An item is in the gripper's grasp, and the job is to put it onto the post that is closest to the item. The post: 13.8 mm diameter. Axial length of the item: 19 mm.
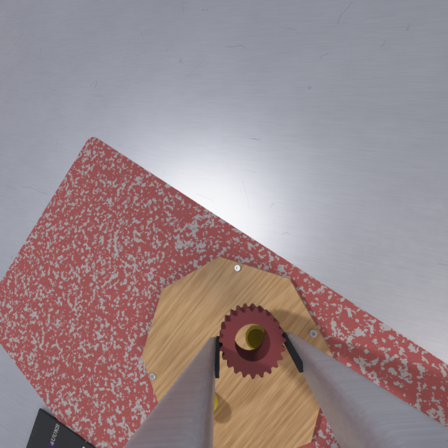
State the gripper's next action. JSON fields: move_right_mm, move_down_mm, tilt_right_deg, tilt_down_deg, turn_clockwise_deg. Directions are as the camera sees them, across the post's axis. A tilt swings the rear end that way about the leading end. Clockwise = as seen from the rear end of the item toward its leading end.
{"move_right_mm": 3.2, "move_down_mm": 3.7, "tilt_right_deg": -18, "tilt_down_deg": 0, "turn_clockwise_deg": 0}
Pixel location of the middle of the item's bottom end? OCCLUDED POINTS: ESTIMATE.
(249, 333)
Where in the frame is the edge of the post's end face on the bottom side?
(257, 349)
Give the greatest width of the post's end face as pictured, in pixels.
21 px
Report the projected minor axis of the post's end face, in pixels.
18 px
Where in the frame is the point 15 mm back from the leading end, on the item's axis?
(251, 340)
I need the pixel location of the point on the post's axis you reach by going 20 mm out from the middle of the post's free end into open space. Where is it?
(248, 348)
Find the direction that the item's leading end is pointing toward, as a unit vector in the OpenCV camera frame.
[0.00, 0.17, 0.99]
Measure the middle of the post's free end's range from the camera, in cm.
16.4 cm
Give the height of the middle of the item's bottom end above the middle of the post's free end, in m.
0.0050 m
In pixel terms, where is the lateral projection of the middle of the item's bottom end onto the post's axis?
(255, 341)
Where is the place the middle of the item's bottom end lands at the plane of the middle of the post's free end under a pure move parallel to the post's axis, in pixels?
(250, 331)
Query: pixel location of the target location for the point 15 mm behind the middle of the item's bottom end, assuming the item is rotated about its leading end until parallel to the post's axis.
(242, 340)
